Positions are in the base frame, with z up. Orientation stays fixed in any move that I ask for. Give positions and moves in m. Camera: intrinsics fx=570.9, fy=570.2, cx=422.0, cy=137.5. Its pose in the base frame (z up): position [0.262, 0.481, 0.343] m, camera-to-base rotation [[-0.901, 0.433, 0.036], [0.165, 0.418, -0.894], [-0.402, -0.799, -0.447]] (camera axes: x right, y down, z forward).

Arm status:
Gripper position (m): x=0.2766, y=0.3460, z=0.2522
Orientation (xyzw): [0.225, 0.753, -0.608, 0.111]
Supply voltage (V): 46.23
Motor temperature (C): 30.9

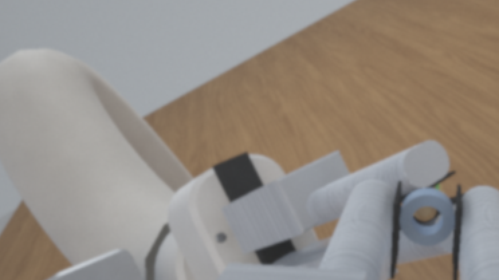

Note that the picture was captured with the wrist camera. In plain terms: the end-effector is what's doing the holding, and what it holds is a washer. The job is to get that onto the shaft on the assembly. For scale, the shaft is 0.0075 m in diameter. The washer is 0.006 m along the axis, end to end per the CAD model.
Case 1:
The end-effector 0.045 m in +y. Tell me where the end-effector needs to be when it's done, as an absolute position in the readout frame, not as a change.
x=0.2766, y=0.3910, z=0.2522

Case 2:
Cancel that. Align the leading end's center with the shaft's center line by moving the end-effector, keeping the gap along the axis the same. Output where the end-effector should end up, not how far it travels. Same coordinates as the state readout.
x=0.2779, y=0.3462, z=0.2517
